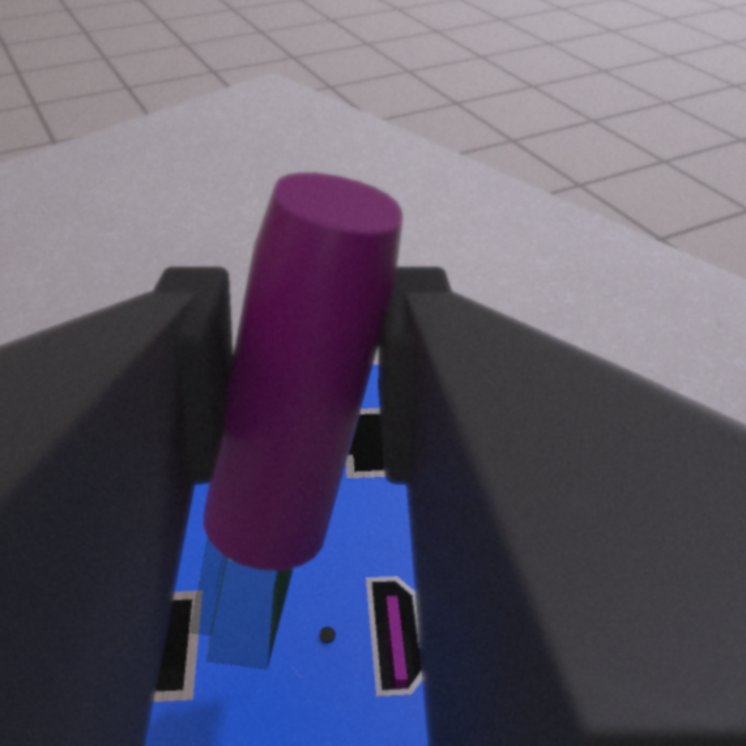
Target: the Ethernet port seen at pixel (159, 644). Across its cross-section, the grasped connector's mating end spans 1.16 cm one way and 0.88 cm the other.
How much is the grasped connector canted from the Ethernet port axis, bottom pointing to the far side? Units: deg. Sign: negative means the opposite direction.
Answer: -5
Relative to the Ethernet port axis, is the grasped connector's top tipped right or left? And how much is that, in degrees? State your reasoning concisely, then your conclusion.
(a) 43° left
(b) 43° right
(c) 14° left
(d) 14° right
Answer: Bottom at (241,623)
50 mm back along its center line: (334,218)
If it were straight, that would be at (197,249)
The difference has a component of 148.4 px right
At about 11.97 px/mm, that's 148.4 / 11.97 = 12.4 mm
Its top leans asin(12.4 / 50) = 14° that way, so its bottom points left
Answer: d
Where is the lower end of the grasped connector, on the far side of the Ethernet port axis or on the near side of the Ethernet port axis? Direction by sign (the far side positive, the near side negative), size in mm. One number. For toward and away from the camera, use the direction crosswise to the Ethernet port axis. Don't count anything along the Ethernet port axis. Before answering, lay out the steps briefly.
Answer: Bottom at (241,623), Ethernet port at (159,644)
Gap along the axis ≈ 9.6 mm
Pushed straight in, it lands at (246,670)
Its miss has a component of 48.2 px to the near side
Scale that way ≈ 7.6 px/mm
Offset = 48.2 / 7.6 = 6.3 mm
Answer: -6.3
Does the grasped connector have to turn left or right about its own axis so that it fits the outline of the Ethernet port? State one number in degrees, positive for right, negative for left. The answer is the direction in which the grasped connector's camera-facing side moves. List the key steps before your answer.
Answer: Across its bottom, its midline runs from (202,617) to (279,628)
Matched to the Ethernet port, that would run from (201,619) to (280,626)
So it's rolled about 3° left
Answer: +3
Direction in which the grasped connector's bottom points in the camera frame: [-0.21, 0.88, 0.43]
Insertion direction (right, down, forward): [0.00, 0.82, 0.57]
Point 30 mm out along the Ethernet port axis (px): (122,474)
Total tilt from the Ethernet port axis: 15°
